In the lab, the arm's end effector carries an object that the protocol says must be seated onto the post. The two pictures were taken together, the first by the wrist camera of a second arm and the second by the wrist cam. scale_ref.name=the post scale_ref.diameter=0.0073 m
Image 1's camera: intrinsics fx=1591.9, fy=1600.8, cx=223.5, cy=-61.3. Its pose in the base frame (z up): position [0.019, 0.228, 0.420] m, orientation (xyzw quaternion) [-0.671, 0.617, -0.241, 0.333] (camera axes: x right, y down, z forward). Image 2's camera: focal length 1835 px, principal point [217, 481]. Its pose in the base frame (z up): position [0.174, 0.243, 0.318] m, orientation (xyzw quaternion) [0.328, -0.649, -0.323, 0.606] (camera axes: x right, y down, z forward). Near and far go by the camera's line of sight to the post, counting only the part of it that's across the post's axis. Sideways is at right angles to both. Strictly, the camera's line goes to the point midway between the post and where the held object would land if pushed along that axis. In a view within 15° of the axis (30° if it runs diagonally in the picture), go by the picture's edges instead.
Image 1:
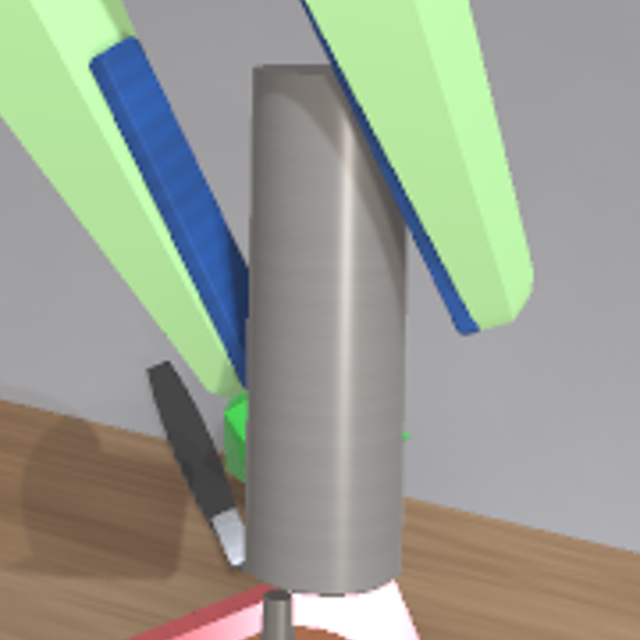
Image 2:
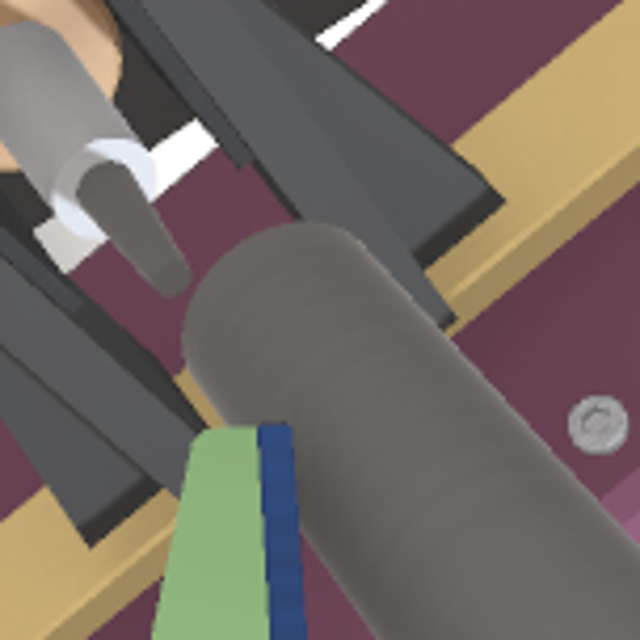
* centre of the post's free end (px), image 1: [278, 595]
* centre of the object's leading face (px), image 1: [322, 566]
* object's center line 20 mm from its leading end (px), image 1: [327, 294]
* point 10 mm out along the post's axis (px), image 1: [280, 463]
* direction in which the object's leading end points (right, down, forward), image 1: [-0.02, 1.00, -0.01]
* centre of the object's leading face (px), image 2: [279, 314]
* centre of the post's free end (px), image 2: [173, 279]
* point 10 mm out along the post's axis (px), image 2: [246, 378]
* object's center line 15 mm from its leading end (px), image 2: [407, 473]
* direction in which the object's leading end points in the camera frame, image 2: [-0.39, -0.58, 0.72]
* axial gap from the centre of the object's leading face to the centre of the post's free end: 3.7 mm
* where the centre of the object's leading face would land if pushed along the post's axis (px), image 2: [251, 280]
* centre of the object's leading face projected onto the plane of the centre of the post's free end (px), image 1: [321, 616]
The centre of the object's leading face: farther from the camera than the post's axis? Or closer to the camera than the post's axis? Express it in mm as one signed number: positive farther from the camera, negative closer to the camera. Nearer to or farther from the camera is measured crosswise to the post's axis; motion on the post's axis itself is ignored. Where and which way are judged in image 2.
3.5
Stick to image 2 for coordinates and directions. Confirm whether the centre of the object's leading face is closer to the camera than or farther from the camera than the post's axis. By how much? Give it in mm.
3.5 mm farther
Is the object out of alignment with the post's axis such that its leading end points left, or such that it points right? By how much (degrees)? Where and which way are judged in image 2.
0°
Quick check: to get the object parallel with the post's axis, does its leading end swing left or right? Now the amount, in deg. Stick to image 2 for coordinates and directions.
0°
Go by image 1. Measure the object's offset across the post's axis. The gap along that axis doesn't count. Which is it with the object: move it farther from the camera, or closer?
Move it farther from the camera, 3.6 mm.
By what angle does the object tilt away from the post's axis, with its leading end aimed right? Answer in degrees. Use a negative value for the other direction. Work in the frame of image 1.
0
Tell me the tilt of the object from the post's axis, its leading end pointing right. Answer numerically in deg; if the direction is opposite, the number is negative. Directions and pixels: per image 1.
0
